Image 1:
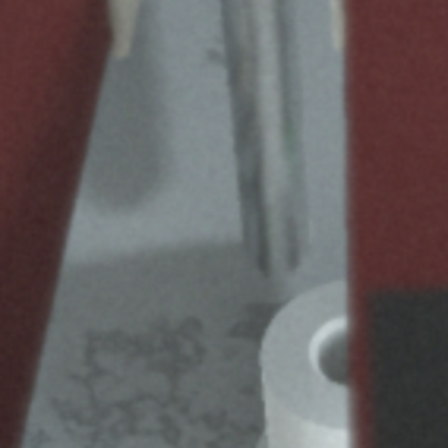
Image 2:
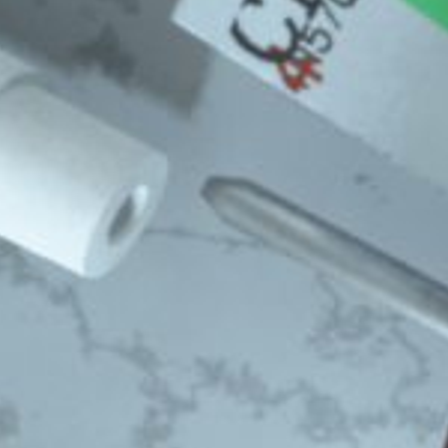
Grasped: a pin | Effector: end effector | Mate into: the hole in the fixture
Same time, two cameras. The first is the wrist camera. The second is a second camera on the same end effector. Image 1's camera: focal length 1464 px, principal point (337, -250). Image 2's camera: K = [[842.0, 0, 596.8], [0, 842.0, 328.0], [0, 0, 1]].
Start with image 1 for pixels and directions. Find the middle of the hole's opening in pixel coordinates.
(354, 350)
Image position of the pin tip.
(280, 272)
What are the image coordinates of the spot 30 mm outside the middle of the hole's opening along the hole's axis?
(341, 114)
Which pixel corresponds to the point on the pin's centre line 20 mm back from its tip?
(267, 117)
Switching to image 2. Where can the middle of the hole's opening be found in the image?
(127, 216)
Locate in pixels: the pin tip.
(206, 185)
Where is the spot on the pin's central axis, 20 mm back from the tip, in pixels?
(340, 256)
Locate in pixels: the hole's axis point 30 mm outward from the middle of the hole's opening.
(334, 321)
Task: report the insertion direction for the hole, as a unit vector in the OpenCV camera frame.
[-0.85, -0.47, -0.22]
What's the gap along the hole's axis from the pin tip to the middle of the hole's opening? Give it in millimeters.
6.3 mm
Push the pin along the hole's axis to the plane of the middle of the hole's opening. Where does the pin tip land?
(161, 161)
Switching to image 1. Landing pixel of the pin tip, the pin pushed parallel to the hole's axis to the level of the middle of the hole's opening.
(284, 318)
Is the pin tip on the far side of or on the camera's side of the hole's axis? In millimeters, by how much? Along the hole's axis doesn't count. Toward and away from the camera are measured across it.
5.0 mm to the far side
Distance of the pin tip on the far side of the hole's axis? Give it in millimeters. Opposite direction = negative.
5.0
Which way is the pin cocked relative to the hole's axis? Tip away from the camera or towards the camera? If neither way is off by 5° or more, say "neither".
neither
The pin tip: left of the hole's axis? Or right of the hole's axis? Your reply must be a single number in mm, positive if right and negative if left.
-7.0
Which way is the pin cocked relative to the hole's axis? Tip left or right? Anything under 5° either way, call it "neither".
neither
